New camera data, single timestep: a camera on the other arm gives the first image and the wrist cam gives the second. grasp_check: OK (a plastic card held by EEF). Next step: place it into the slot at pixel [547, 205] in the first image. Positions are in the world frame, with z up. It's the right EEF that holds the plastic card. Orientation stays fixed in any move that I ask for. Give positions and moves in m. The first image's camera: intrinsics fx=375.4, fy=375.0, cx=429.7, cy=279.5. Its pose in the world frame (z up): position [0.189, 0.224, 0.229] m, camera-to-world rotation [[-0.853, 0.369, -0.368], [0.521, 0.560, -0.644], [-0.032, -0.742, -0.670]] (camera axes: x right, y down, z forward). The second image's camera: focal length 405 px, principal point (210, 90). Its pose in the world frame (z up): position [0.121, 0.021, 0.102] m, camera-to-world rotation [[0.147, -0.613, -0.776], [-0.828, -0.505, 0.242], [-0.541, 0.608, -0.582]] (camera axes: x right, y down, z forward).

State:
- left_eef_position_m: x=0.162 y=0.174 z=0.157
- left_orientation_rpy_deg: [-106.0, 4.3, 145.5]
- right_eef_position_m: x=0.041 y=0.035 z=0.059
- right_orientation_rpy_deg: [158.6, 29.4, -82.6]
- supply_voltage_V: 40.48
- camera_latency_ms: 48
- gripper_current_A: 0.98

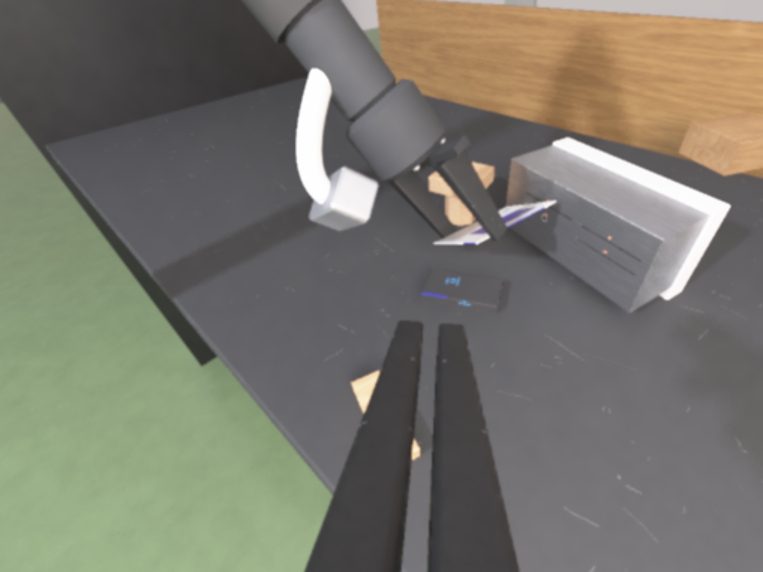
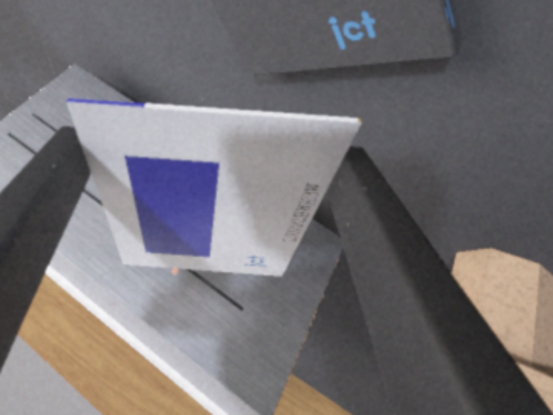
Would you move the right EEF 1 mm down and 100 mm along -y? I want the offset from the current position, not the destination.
x=0.000 y=-0.100 z=-0.001
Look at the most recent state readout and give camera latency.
48 ms
